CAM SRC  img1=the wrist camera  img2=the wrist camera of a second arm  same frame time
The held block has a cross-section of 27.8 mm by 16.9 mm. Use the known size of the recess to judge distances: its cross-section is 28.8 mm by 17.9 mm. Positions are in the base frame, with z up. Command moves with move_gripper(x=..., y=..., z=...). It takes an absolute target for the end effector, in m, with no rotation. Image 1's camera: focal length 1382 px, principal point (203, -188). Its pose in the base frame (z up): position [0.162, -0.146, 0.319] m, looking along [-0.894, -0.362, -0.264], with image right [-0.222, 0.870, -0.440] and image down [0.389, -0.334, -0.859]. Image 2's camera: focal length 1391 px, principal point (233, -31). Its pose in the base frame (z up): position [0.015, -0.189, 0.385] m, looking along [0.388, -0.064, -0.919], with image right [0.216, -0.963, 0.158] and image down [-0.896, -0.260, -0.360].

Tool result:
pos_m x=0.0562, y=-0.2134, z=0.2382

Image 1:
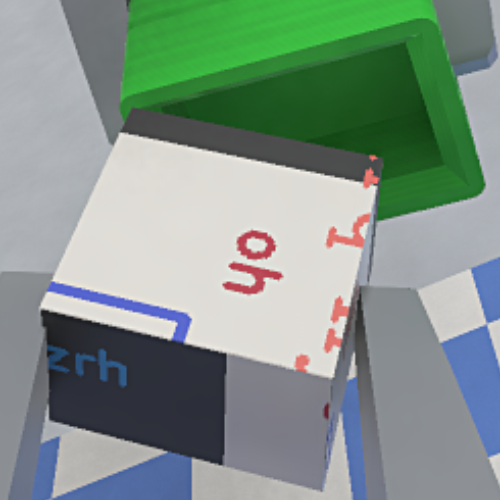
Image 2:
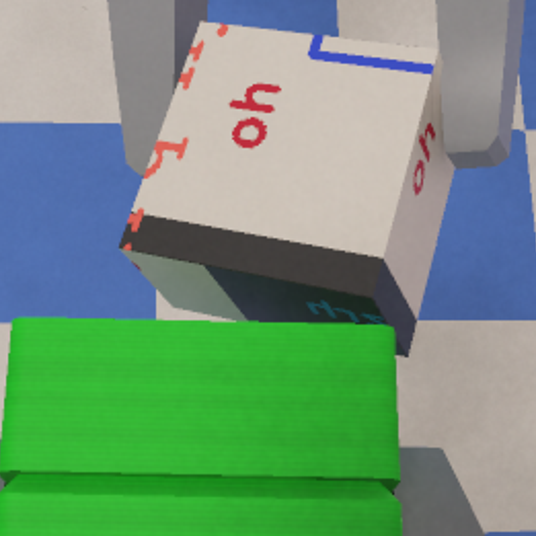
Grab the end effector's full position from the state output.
x=0.0562, y=-0.2134, z=0.2382
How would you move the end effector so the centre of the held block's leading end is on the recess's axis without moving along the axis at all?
move_gripper(x=0.0549, y=-0.2075, z=0.2369)
